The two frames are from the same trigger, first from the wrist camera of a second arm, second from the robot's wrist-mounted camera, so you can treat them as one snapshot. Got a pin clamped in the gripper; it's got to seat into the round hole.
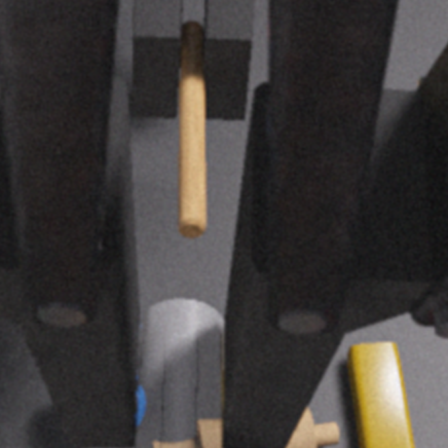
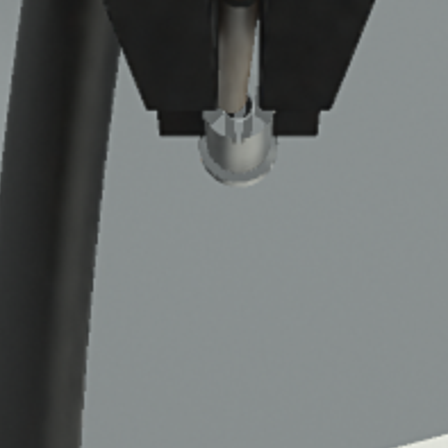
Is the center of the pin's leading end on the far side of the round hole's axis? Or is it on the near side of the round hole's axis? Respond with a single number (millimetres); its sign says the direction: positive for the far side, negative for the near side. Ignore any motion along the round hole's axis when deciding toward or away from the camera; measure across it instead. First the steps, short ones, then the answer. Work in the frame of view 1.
View 1: tip at (191, 231), round hole at (182, 324)
View 2: tip at (231, 99), round hole at (238, 104)
Let g be the gap along the axis, d the offset away from view 1's camera, and s the offset to the right in view 1
s ≈ 1.1 mm
In view 1 it looks 16.1 mm out along the axis: 0.81 g - 0.59 d = 16.1
In view 2 it looks 0.9 mm out along the axis: 0.28 g - 0.96 d = 0.9
Solving: g = 24.4 mm, d = 6.2 mm
So: 6.2
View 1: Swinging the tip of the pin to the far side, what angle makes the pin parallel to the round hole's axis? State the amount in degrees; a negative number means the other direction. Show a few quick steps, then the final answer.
Tip at (191, 231)
50 mm back along its center line: (191, 63)
If it were straight, that would be at (197, 46)
The difference has a component of 16.6 px to the far side
At about 3.72 px/mm, that's 16.6 / 3.72 = 4.5 mm
Its back end leans asin(4.5 / 50) = 5° that way, so its tip points to the near side
So: 5
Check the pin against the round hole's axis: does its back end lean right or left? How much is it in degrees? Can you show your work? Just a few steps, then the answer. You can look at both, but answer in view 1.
Tip at (191, 231)
50 mm back along its center line: (191, 63)
If it were straight, that would be at (197, 46)
The difference has a component of 5.5 px left
At about 4.96 px/mm, that's 5.5 / 4.96 = 1.1 mm
Its back end leans asin(1.1 / 50) = 1° that way, so its tip points right
So: 1° left
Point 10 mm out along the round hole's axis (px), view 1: (183, 273)
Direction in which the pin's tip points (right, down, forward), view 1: [0.03, 0.83, -0.56]
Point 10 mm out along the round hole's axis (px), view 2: (238, 88)
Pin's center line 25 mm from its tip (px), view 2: (233, 63)
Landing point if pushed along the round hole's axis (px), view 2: (231, 138)
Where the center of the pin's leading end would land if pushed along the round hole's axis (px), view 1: (188, 347)
